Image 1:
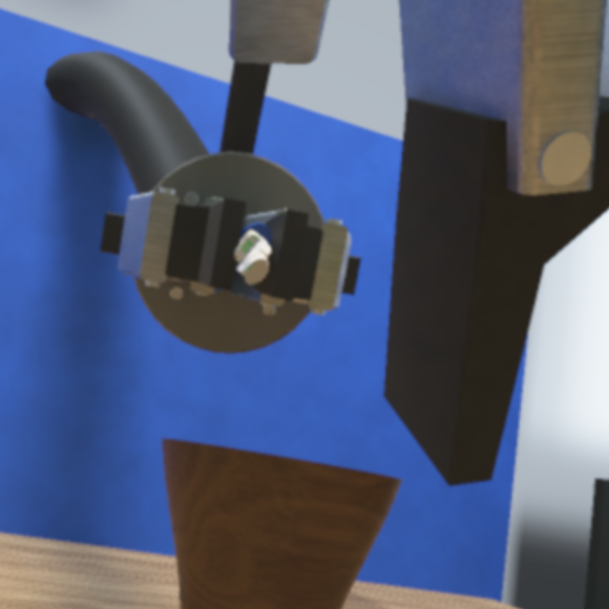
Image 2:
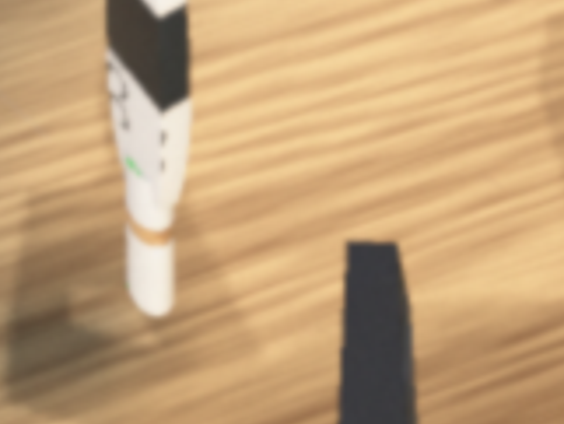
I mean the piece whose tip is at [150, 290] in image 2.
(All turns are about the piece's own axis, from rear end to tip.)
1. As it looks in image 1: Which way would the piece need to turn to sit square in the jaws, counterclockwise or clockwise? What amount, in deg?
counterclockwise, 29°
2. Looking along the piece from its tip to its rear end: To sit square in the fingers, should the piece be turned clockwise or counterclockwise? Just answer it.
counterclockwise
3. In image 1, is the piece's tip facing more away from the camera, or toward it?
toward
